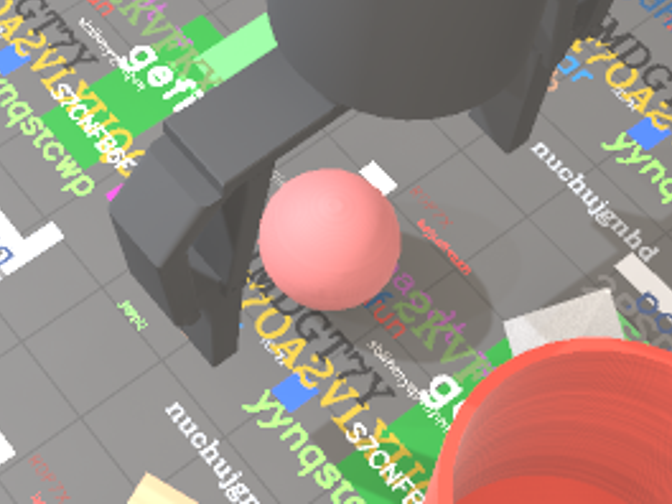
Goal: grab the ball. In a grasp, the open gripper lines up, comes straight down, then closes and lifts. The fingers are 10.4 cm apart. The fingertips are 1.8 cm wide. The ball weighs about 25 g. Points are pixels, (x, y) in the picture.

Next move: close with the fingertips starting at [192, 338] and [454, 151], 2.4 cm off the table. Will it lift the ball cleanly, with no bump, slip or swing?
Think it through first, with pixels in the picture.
Way in: clear.
The fingers overlap it by 1.9 cm from their tips.
Width at the pads: 4.2 cm
Once gripped, the pads press on it about 10° from head-on.
Weight: about 25 g
Center of mass: [329, 239], 0.1 cm horizontally from the middle of where it's gripped
The pads can hold that.
Answer: Yes.
